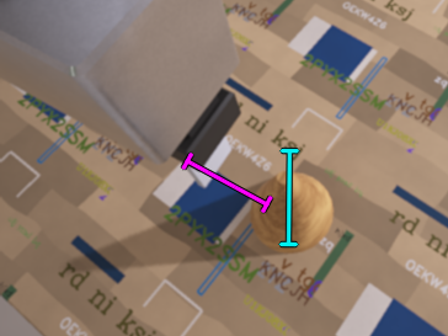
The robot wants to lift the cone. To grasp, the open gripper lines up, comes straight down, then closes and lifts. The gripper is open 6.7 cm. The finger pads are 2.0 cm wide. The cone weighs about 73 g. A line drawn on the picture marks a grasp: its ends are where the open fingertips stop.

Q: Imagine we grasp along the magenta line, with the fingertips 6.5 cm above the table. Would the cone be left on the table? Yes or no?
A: Yes
